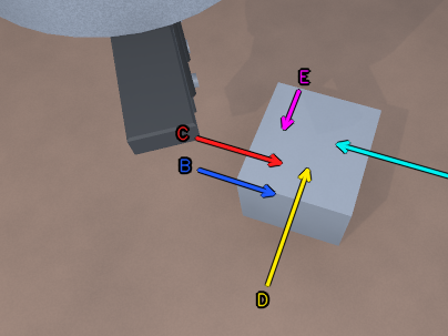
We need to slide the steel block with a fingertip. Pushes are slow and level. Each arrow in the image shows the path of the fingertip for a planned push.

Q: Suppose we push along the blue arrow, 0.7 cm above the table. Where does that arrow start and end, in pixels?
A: From (199, 170) to (272, 193)

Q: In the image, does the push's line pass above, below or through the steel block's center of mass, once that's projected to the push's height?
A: Below it

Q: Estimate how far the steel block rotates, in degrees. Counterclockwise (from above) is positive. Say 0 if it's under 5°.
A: 35
